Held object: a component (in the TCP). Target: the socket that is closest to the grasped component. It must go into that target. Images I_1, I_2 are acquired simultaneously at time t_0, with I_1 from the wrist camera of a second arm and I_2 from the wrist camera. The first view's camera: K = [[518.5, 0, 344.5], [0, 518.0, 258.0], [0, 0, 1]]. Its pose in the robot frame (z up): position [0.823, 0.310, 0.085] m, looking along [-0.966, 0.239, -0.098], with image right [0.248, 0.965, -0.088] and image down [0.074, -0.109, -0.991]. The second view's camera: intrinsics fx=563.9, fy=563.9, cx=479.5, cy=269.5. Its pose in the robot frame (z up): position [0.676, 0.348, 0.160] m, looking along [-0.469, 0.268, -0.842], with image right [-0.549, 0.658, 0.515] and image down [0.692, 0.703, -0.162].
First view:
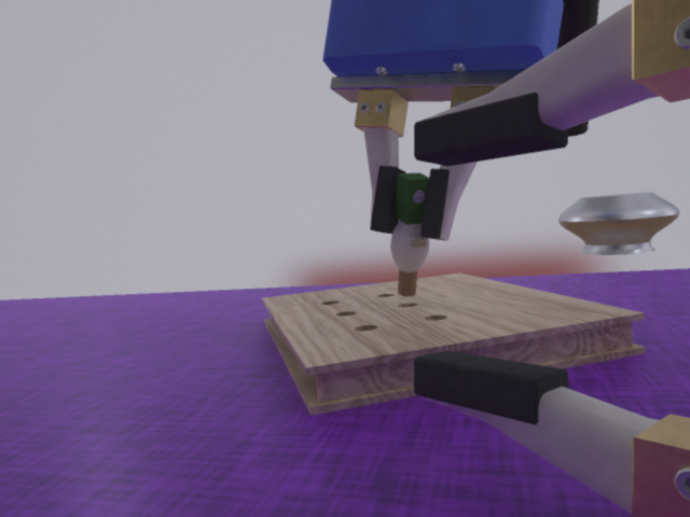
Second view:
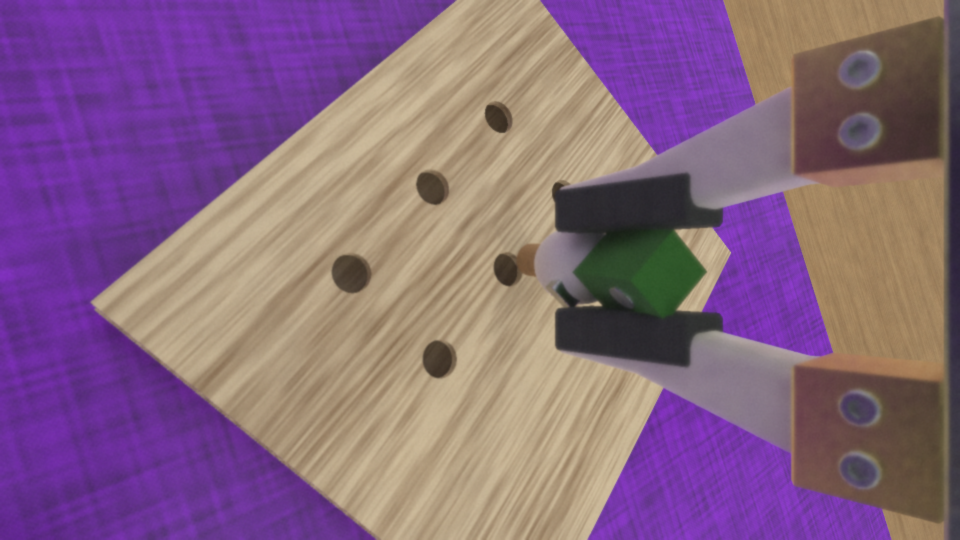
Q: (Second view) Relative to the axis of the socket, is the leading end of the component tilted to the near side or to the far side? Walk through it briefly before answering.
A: Leading end at (530, 259)
50 mm back along its center line: (650, 273)
If it were straight, that would be at (687, 212)
The difference has a component of 43.3 px to the near side
At about 3.59 px/mm, that's 43.3 / 3.59 = 12.1 mm
Its back end leans asin(12.1 / 50) = 14° that way, so its leading end points to the far side
Final answer: far side

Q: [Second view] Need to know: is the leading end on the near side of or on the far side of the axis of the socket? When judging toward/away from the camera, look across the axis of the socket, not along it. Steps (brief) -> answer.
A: The second view: leading end at (530, 259), socket at (508, 269)
The first view: leading end at (406, 293), socket at (407, 305)
Let g be the gap along the axis, d the offset away from the second view's camera, and s the offset downward in the second view
s ≈ -0.7 mm
In the second view it looks 6.4 mm out along the axis: 0.58 g + 0.81 d = 6.4
In the first view it looks 5.7 mm out along the axis: 0.98 g + 0.19 d - 0.04 s = 5.7
Solving: g = 4.9 mm, d = 4.4 mm
Final answer: far side

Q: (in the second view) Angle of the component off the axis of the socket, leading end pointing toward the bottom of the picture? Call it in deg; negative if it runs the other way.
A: -10
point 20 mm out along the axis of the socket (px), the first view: (404, 262)
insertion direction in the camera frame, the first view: [0.09, 0.99, 0.10]
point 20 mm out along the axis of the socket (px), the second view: (555, 255)
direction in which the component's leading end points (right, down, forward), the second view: [-0.35, -0.07, 0.94]
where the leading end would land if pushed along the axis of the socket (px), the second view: (520, 262)
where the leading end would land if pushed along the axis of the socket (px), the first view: (407, 303)
